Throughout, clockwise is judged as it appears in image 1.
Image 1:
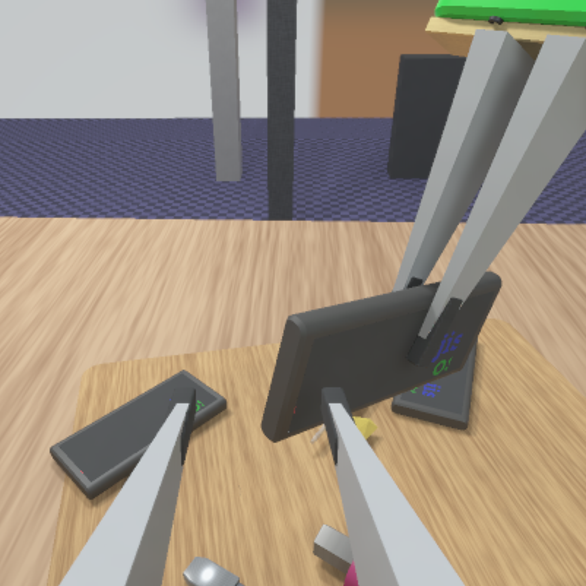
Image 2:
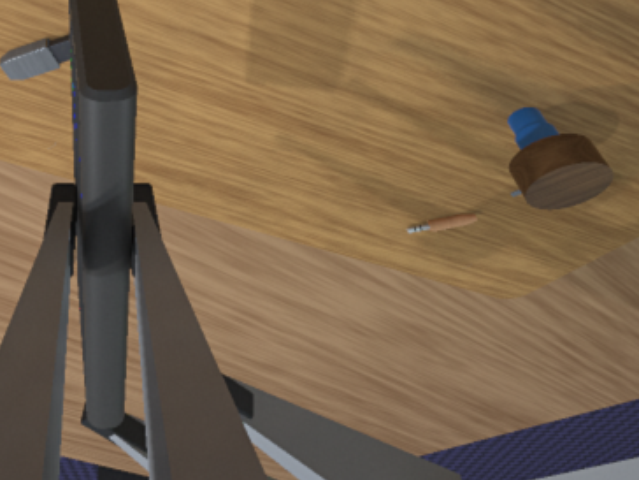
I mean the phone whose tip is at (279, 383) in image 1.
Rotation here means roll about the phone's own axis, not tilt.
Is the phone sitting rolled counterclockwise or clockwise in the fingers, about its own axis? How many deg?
Clockwise, 5°
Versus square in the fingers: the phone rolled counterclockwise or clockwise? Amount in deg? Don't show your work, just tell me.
Clockwise, 5°
